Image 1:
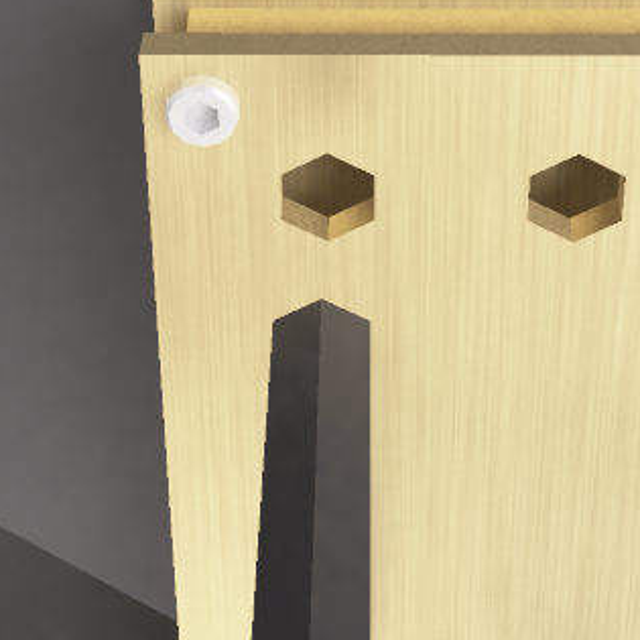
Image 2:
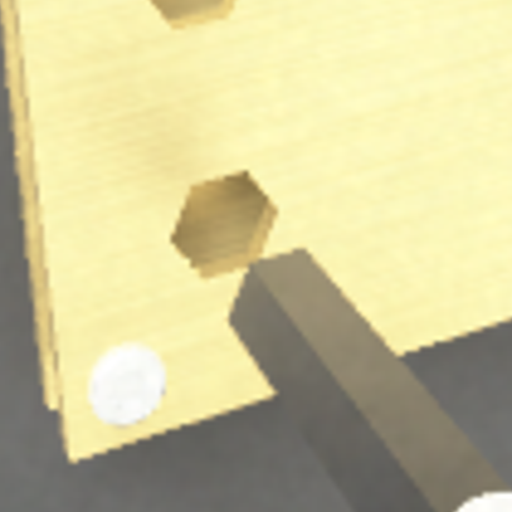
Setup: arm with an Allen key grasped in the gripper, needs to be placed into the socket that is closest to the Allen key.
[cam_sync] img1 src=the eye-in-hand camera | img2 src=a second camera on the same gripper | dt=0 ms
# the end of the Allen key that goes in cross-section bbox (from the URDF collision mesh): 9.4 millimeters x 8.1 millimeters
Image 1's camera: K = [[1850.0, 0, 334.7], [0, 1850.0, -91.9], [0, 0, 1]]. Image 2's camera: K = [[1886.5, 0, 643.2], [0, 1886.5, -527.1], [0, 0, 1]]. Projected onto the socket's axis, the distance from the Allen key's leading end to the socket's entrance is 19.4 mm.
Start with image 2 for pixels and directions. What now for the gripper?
It's lined up and straight, so slide it straight in.
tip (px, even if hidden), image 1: (322, 337)
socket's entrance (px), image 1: (327, 197)
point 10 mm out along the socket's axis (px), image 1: (325, 266)
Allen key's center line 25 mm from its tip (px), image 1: (314, 571)
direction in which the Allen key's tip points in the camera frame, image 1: [0.02, -0.47, 0.88]
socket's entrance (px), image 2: (224, 225)
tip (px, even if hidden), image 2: (280, 300)
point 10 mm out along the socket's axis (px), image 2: (252, 261)
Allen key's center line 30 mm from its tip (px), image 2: (397, 454)
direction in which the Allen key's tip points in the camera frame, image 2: [-0.44, 0.04, 0.90]
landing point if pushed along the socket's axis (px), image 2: (224, 226)
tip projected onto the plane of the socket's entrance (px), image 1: (327, 197)
